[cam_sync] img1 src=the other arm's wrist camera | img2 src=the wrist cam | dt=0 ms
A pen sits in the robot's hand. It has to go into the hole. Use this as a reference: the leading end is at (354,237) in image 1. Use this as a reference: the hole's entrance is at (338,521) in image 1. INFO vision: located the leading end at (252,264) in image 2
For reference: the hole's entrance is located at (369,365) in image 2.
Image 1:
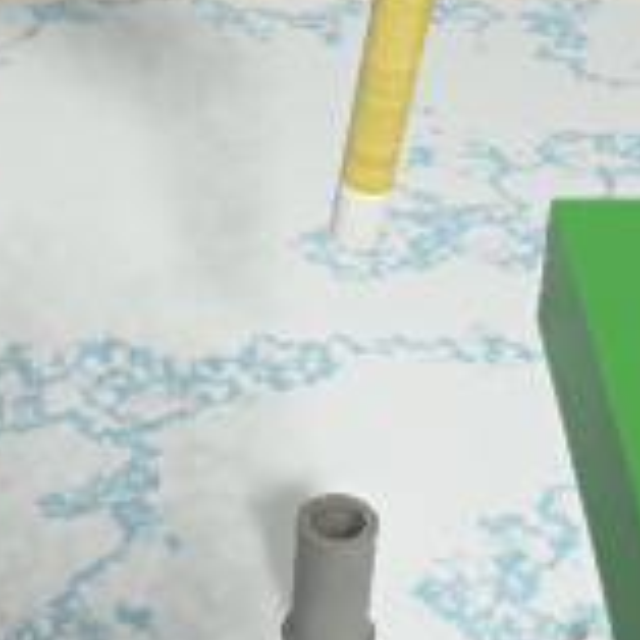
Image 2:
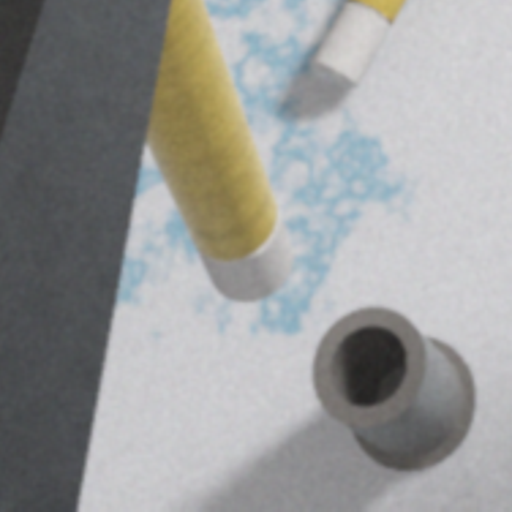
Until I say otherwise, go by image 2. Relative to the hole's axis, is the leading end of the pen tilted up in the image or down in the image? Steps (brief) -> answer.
Leading end at (252,264)
50 mm back along its center line: (172,71)
If it were straight, that would be at (110,145)
The difference has a component of 77.0 px up in the image
At about 10.46 px/mm, that's 77.0 / 10.46 = 7.4 mm
Its tail end leans asin(7.4 / 50) = 9° that way, so its leading end points down in the image
=> down
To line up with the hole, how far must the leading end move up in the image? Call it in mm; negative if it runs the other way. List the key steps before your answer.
Leading end at (252,264), hole at (369,365)
Gap along the axis ≈ 71.2 mm
Pushed straight in, it lands at (377,369)
Its miss has a component of 3.9 px down in the image
Scale that way ≈ 6.94 px/mm
Offset = 3.9 / 6.94 = 0.6 mm
=> 0.6
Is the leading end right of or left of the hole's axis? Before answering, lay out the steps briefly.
Leading end at (252,264), hole at (369,365)
Gap along the axis ≈ 71.2 mm
Pushed straight in, it lands at (377,369)
Its miss has a component of 8.7 px right
Scale that way ≈ 6.51 px/mm
Offset = 8.7 / 6.51 = 1.3 mm
=> right
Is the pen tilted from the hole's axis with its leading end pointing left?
yes
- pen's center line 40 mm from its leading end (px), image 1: (391,56)
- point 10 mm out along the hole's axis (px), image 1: (340,485)
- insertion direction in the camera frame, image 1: [-0.03, 0.82, 0.57]
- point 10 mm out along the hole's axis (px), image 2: (354,353)
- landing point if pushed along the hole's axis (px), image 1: (332,524)
